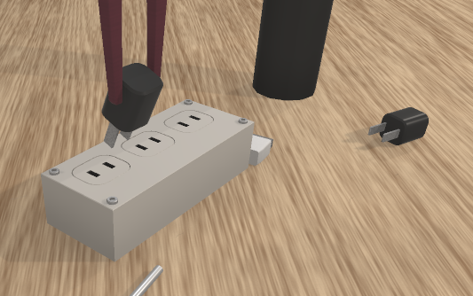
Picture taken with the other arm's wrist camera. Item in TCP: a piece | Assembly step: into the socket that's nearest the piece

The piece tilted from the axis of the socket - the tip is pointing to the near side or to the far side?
far side
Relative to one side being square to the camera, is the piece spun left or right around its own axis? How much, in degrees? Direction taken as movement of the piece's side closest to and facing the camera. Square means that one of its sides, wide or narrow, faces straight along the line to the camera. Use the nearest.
31° left
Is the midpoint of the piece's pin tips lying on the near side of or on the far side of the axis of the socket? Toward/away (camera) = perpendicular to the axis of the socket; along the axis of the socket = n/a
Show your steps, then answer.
Tip at (116, 140), socket at (101, 169)
Gap along the axis ≈ 22.2 mm
Pushed straight in, it lands at (117, 176)
Its miss has a component of 7.6 px to the near side
Scale that way ≈ 0.91 px/mm
Offset = 7.6 / 0.91 = 8.4 mm
So: near side
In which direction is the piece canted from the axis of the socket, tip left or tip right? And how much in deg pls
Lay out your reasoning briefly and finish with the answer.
Tip at (116, 140)
30 mm back along its center line: (132, 95)
If it were straight, that would be at (114, 86)
The difference has a component of 17.2 px right
At about 2.0 px/mm, that's 17.2 / 2.0 = 8.6 mm
Its top leans asin(8.6 / 30) = 17° that way, so its tip points left
So: 17° left
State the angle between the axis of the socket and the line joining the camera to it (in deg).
60
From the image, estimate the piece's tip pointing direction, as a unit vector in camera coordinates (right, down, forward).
[-0.30, 0.58, 0.76]
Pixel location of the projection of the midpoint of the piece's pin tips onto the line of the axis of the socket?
(99, 133)
